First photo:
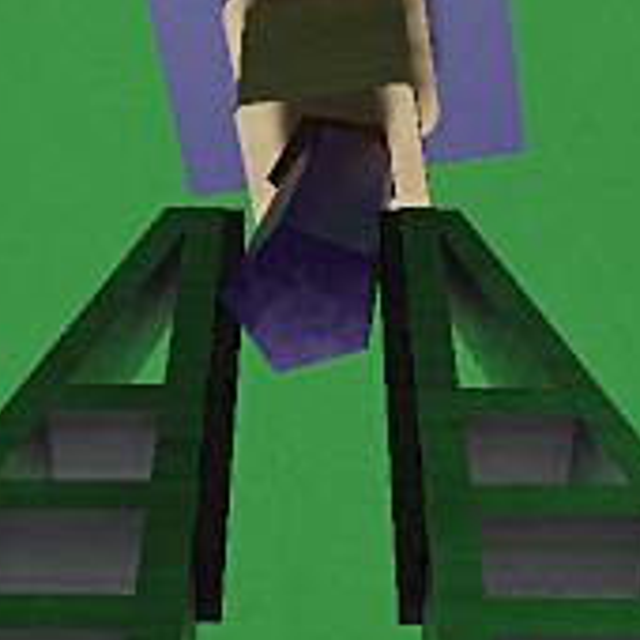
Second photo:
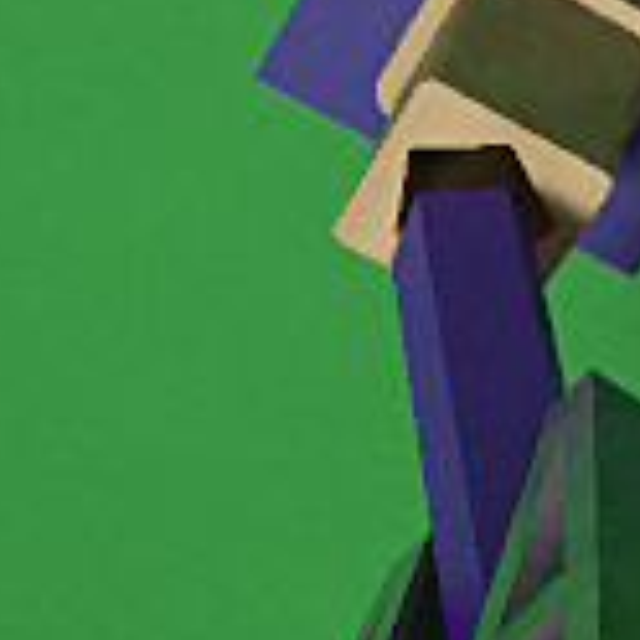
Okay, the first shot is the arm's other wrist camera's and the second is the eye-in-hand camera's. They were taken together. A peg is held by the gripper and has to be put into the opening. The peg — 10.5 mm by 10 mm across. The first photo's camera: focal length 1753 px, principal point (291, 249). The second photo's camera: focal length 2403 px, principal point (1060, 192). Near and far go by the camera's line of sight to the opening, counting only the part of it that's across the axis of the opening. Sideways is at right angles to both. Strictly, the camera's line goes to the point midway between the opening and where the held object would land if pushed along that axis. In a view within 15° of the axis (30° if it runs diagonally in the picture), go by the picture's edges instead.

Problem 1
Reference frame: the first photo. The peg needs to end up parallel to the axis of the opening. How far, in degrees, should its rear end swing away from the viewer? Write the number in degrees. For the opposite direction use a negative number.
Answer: 19.5
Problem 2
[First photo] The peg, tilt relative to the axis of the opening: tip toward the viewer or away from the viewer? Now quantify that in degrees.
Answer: 19.5° away
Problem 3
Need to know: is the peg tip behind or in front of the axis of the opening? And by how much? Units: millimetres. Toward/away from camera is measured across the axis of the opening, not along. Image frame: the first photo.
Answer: 0.4 mm in front
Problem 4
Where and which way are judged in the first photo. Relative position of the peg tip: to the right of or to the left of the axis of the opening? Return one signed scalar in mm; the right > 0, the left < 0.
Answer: 0.6
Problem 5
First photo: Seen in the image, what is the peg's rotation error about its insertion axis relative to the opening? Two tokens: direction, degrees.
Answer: clockwise 9.2
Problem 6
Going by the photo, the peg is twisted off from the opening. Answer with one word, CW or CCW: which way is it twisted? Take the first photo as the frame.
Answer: CW
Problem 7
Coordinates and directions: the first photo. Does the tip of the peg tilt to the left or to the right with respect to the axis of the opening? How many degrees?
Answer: 3.9° right
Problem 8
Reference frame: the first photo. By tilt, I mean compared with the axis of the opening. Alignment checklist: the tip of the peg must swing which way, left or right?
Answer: left
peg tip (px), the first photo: (341, 182)
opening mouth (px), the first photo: (335, 169)
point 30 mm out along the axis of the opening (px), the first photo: (339, 360)
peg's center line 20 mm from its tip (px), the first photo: (326, 228)
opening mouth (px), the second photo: (471, 207)
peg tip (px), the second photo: (463, 238)
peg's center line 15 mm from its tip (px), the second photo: (489, 376)
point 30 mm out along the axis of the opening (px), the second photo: (373, 448)
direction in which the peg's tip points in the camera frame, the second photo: [-0.30, -0.62, 0.73]
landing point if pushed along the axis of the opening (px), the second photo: (472, 216)
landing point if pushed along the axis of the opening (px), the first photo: (341, 165)
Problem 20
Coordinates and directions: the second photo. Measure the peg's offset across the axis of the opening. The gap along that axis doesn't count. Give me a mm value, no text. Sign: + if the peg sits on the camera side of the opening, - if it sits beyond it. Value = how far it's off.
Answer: -0.7
